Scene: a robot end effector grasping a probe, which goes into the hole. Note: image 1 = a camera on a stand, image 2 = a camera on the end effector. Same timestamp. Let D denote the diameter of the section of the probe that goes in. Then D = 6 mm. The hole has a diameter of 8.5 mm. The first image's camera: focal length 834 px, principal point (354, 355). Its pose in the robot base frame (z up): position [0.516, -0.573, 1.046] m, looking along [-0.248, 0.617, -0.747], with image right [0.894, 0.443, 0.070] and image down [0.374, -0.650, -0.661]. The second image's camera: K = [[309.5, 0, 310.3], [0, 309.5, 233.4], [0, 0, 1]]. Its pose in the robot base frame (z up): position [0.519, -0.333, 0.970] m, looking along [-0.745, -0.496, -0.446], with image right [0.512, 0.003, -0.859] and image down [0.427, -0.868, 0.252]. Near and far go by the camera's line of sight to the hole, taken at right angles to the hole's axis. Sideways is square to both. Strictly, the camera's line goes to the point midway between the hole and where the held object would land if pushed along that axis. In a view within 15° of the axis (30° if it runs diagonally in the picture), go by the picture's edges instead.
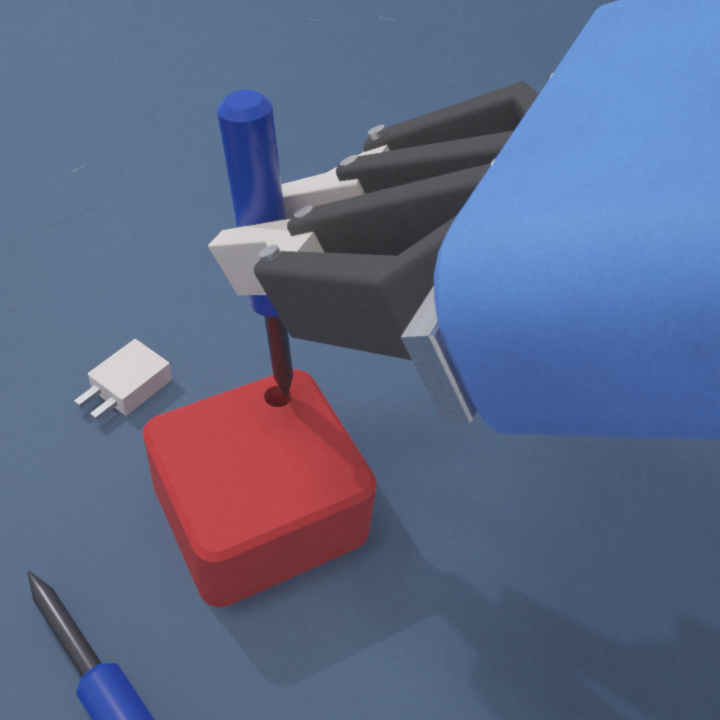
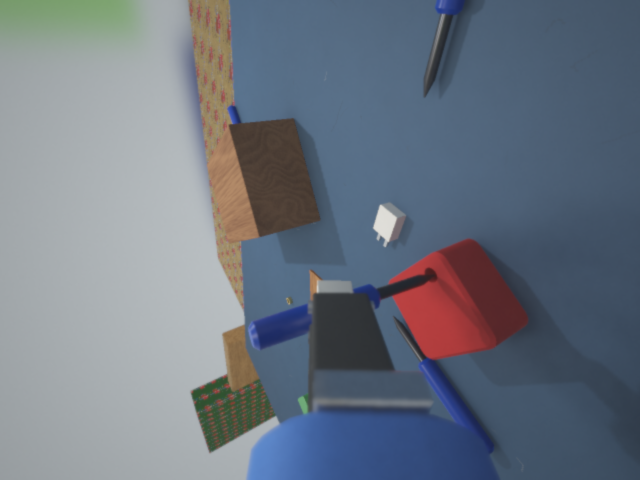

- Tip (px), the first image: (286, 395)
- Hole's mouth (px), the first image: (278, 396)
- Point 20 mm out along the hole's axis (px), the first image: (278, 352)
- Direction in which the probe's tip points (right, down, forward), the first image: [0.04, 0.69, 0.72]
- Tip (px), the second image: (434, 275)
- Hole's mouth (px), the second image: (430, 275)
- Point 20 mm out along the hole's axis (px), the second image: (403, 287)
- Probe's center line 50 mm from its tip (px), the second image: (352, 302)
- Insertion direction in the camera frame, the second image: [0.86, -0.25, 0.45]
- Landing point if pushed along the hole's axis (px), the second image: (434, 275)
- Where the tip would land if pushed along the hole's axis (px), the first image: (286, 395)

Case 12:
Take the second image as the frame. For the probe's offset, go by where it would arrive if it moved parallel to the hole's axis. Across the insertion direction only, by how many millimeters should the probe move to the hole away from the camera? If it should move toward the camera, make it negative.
+2 mm

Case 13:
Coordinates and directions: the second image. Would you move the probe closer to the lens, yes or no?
No

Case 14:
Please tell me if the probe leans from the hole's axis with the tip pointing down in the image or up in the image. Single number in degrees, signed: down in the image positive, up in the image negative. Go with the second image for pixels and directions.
5

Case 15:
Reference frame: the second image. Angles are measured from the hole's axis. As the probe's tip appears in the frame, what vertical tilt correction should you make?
Tip tilted up

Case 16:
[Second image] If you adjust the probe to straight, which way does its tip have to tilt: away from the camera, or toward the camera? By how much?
Away from the camera, 5 degrees

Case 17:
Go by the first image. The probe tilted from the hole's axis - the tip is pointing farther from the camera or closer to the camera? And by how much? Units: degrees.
Closer, 3°
